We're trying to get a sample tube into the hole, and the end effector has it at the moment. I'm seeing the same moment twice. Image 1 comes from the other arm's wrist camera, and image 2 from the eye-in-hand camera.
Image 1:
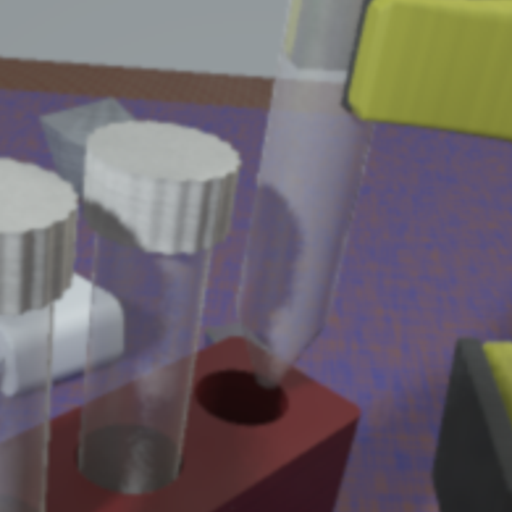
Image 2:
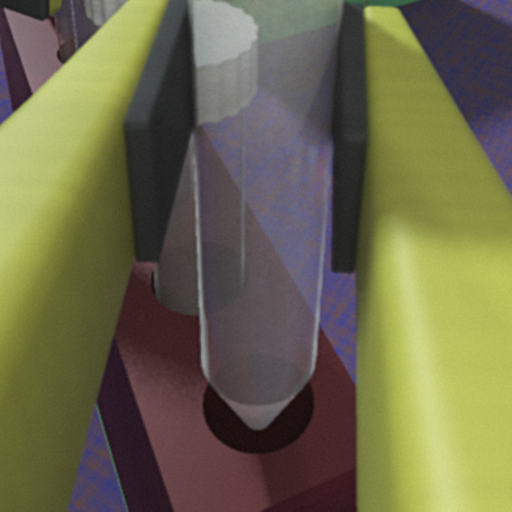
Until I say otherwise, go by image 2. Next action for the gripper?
Move the sample tube 4.8 mm further from the camera. Then guide it straight in.
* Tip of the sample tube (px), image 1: (267, 380)
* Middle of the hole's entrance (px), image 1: (242, 396)
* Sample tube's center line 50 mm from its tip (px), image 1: (322, 116)
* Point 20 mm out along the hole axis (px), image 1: (259, 302)
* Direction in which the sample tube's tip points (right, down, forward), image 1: [-0.16, 0.82, 0.55]
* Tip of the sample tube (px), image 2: (257, 417)
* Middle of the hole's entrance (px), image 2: (258, 401)
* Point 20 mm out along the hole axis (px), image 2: (260, 315)
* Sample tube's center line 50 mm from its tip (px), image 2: (263, 160)
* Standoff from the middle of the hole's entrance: 2.9 mm
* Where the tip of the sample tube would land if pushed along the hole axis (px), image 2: (257, 429)
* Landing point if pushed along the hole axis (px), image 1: (265, 393)
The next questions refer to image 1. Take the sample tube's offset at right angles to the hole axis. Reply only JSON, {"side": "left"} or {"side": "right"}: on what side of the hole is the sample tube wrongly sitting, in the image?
{"side": "right"}
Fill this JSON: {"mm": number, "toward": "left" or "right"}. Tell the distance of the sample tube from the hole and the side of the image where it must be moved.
{"mm": 4.1, "toward": "left"}
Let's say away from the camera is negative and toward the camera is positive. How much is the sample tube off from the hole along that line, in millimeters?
-2.4 mm
